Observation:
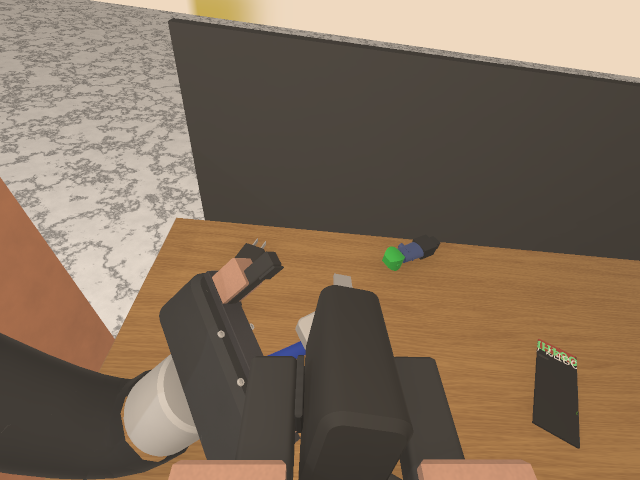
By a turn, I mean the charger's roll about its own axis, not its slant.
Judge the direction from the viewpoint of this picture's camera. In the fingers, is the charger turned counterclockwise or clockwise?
Clockwise
